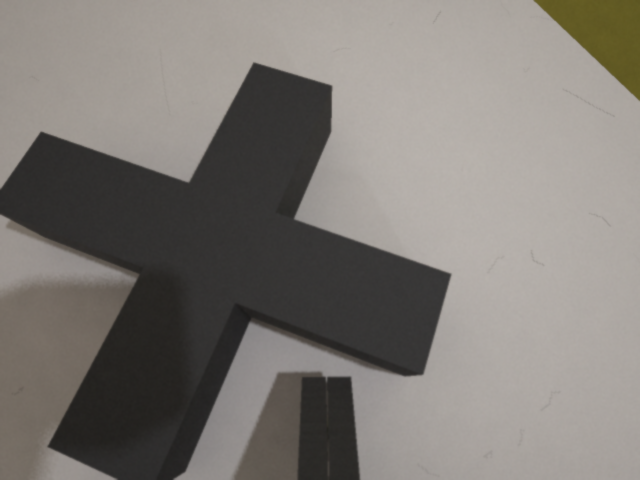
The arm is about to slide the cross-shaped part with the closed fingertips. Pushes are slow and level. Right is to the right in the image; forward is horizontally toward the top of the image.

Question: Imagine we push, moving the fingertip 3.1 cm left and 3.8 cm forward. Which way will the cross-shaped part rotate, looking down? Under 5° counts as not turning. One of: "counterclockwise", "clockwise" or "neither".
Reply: neither

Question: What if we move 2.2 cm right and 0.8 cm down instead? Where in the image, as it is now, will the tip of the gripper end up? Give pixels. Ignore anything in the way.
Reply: (408, 403)
